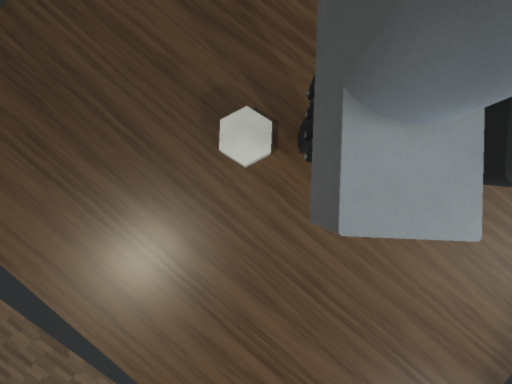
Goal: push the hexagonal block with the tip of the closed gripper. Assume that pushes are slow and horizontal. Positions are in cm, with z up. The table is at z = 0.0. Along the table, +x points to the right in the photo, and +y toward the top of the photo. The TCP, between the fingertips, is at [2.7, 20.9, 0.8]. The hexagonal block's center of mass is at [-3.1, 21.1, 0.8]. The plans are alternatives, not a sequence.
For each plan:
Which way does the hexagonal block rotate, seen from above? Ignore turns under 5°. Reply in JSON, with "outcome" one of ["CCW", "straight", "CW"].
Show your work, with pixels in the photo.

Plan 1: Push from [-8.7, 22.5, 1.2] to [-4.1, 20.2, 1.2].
Center of mass: [245, 137]
Path: [181, 120] to [234, 147]
Looking along the push, its line passes 1.3 cm right of the center of mass.
Pushing on the right turns it counterclockwise.
Answer: {"outcome": "CCW"}

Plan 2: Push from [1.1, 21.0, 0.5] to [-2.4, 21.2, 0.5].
Center of mass: [245, 137]
Path: [293, 139] to [254, 137]
Looking along the push, its line passes 0.1 cm right of the center of mass.
That leaves almost no lever to turn it.
Answer: {"outcome": "straight"}

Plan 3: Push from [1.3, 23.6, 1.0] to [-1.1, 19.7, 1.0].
Center of mass: [245, 137]
Path: [296, 109] to [269, 152]
Looking along the push, its line passes 2.5 cm left of the center of mass.
Pushing on the left turns it clockwise.
Answer: {"outcome": "CW"}

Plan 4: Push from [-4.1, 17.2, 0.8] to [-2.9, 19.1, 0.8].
Center of mass: [245, 137]
Path: [234, 182] to [248, 160]
Looking along the push, its line passes 1.3 cm right of the center of mass.
Pushing on the right turns it counterclockwise.
Answer: {"outcome": "CCW"}

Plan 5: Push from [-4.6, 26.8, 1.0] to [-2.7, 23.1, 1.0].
Center of mass: [245, 137]
Path: [229, 73] to [251, 115]
Looking along the push, its line passes 1.3 cm left of the center of mass.
Pushing on the left turns it clockwise.
Answer: {"outcome": "CW"}

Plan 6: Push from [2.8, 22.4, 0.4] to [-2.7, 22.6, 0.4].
Center of mass: [245, 137]
Path: [312, 124] to [250, 122]
Looking along the push, its line passes 1.5 cm right of the center of mass.
Pushing on the right turns it counterclockwise.
Answer: {"outcome": "CCW"}

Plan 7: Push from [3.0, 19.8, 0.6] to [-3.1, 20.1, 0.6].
Center of mass: [245, 137]
Path: [314, 152] to [247, 149]
Looking along the push, its line passes 1.0 cm left of the center of mass.
Pushing on the left turns it clockwise.
Answer: {"outcome": "CW"}

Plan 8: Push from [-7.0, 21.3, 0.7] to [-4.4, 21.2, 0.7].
Center of mass: [245, 137]
Path: [202, 136] to [232, 137]
The line of the push goes through the center of mass.
That leaves almost no lever to turn it.
Answer: {"outcome": "straight"}
